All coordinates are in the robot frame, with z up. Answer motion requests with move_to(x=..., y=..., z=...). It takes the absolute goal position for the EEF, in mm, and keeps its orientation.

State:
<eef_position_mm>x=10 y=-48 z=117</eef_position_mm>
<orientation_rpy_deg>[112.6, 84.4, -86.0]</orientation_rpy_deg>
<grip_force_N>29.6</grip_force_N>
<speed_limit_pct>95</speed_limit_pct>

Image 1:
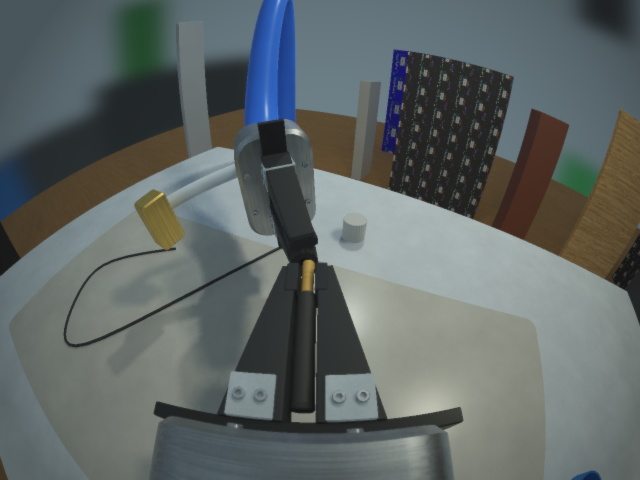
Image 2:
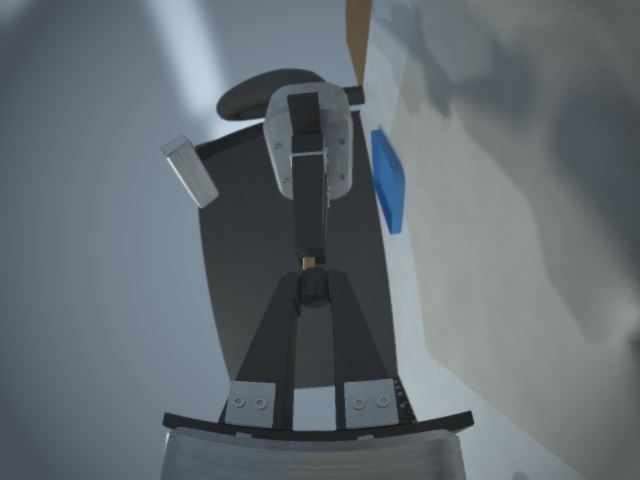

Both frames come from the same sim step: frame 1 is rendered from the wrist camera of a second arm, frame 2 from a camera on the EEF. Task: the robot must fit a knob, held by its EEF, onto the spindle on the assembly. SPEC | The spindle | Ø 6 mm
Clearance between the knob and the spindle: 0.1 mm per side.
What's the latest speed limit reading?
95%

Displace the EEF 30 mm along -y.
move_to(x=10, y=-78, z=117)
